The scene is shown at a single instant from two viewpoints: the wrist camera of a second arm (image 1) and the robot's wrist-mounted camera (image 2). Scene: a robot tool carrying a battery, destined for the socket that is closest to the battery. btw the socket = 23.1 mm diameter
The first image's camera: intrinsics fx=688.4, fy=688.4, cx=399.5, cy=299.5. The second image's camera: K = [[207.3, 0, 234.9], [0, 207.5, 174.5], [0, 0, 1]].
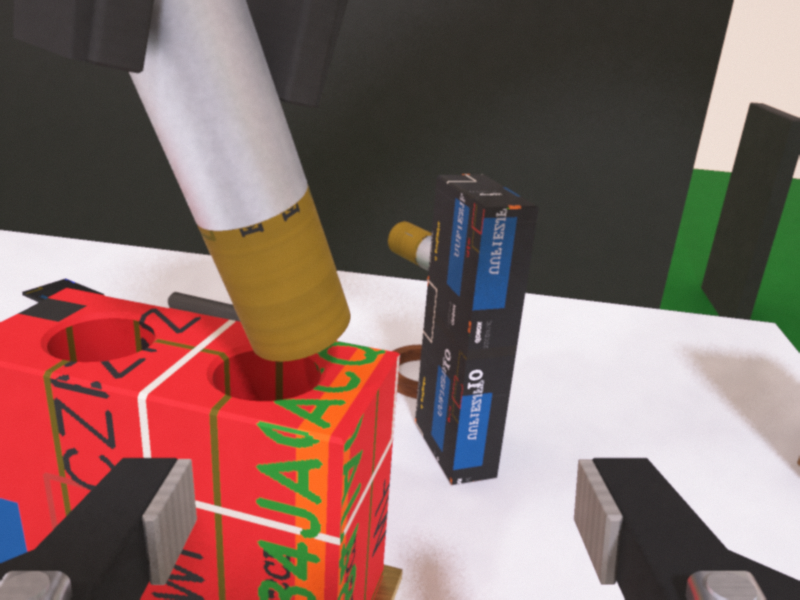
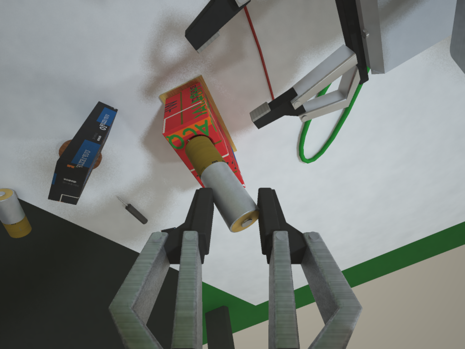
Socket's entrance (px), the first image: [267, 369]
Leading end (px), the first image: [301, 329]
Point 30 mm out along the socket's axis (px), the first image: [265, 237]
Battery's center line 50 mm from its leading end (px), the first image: [208, 89]
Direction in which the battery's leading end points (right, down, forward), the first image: [0.23, 0.81, 0.53]
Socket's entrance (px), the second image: [200, 147]
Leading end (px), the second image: [198, 147]
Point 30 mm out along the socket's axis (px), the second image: [203, 170]
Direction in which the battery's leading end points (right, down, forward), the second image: [-0.49, -0.68, 0.54]
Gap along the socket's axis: 12 mm
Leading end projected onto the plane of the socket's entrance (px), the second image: [197, 138]
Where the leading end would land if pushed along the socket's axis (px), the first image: [301, 381]
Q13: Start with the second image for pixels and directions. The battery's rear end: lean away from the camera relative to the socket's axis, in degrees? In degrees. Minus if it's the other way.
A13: 8.6
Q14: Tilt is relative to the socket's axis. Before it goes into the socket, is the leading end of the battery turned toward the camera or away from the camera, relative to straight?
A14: toward
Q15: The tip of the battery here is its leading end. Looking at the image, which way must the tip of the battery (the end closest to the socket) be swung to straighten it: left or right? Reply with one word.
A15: right
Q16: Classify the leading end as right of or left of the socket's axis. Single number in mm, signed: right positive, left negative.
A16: -1
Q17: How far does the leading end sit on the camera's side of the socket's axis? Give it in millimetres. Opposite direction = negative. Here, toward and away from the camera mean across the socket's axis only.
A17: 9
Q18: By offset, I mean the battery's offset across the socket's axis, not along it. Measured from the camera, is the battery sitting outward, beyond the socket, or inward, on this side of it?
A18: Inward
